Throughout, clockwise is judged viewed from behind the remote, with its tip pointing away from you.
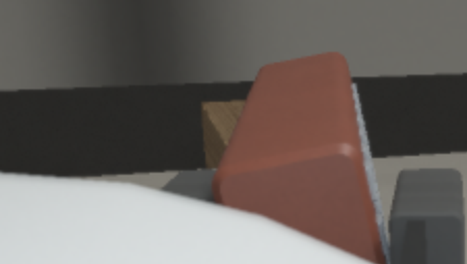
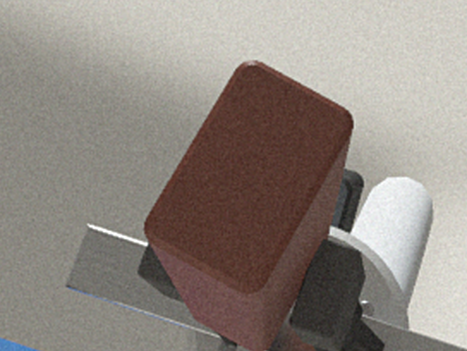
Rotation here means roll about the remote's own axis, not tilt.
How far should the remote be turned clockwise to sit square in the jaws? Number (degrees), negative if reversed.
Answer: 10

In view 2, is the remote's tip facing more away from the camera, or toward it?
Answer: toward
